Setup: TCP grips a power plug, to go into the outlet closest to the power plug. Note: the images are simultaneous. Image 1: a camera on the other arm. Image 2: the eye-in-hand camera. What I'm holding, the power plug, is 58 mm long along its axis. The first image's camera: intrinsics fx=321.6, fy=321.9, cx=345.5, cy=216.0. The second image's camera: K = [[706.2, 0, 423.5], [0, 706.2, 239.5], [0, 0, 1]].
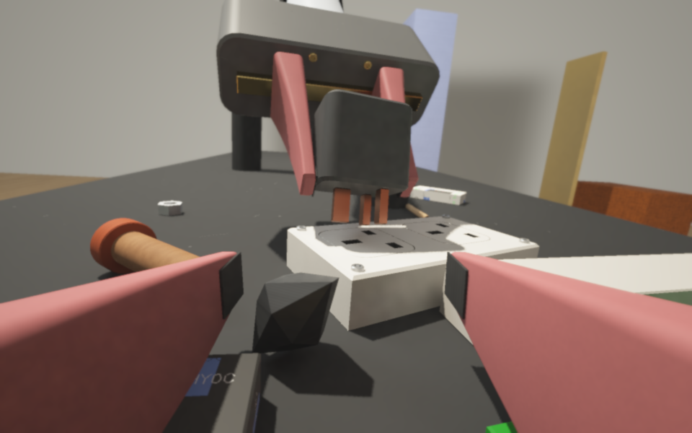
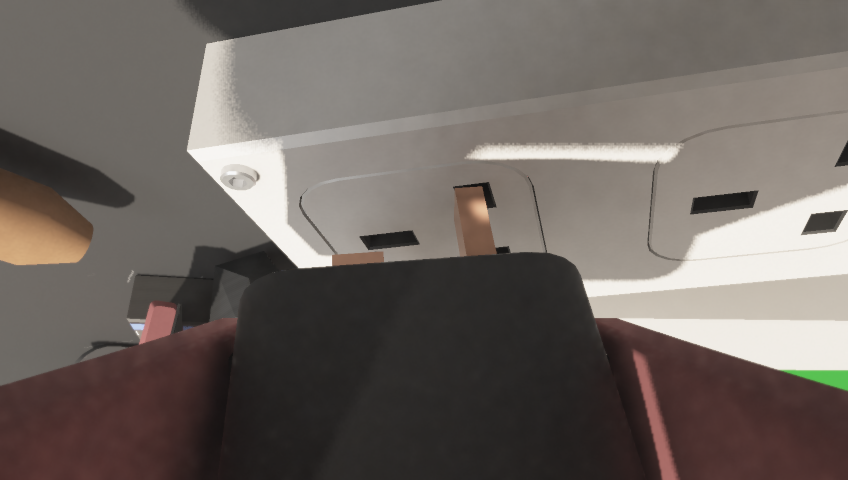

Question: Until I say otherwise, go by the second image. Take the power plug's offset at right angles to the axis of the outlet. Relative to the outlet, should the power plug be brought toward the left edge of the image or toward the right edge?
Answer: It should be brought toward the right edge.
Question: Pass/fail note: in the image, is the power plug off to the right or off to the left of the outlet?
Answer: Off to the left
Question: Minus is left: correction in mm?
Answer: 4 mm
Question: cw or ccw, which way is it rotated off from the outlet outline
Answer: cw
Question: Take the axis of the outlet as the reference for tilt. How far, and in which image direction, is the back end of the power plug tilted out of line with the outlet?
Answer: 5° to the right
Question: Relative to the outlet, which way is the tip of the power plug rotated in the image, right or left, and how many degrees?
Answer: Left, 5 degrees
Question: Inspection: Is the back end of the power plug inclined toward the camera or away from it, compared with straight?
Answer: The back end is inclined 17° toward the camera.
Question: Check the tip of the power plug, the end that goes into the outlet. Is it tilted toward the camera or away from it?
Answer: Away from it
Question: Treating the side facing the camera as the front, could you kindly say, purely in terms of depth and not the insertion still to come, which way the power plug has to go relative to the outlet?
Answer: Toward the back
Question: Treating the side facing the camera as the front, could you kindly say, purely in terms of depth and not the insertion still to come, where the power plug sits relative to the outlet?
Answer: In front of it
